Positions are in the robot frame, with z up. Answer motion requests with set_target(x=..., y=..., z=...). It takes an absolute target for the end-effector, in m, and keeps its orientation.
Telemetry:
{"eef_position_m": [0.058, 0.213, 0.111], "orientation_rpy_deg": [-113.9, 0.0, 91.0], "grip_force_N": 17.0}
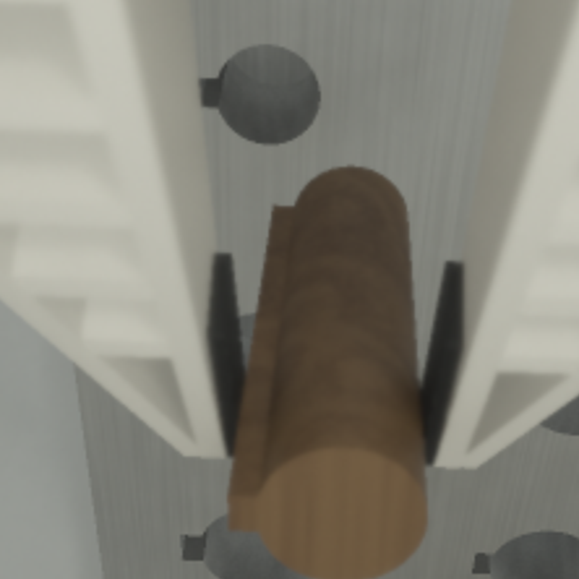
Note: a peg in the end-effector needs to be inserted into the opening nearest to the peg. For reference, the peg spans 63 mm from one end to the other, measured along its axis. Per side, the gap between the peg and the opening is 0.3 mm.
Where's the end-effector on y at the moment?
0.213
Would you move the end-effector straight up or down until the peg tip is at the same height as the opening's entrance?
set_target(x=0.058, y=0.213, z=0.077)
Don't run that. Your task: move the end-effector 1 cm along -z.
set_target(x=0.058, y=0.213, z=0.101)
